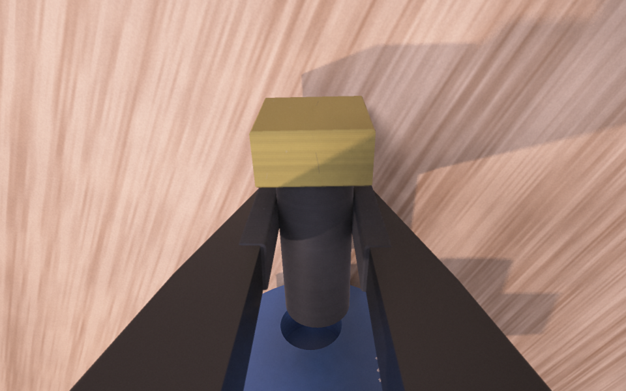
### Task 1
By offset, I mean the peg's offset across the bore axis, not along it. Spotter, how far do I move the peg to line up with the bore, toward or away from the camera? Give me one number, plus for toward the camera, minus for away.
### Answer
-3.9 mm
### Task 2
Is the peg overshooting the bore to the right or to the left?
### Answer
right
